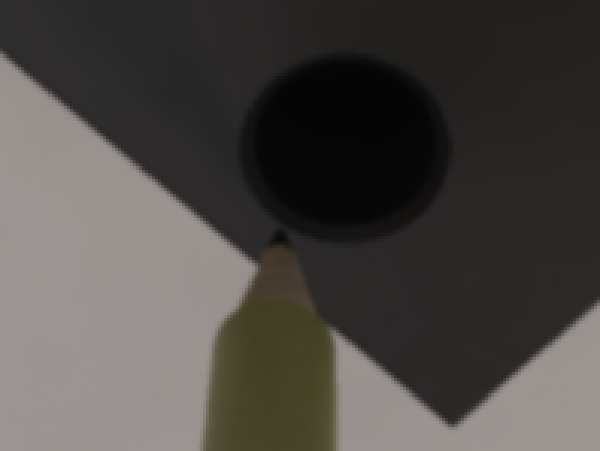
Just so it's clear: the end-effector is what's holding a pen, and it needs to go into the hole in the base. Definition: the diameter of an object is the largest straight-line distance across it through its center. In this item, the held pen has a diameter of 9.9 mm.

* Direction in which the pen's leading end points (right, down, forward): [0.05, -0.36, 0.93]
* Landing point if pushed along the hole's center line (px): (281, 219)
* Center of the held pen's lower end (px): (280, 233)
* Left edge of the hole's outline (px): (252, 147)
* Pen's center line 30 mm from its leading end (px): (271, 412)
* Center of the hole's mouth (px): (344, 150)
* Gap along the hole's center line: 3 mm

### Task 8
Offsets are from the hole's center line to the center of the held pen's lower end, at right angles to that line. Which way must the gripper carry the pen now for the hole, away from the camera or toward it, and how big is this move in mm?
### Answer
Toward the camera, 7 mm.
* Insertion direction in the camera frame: [0.06, -0.38, 0.92]
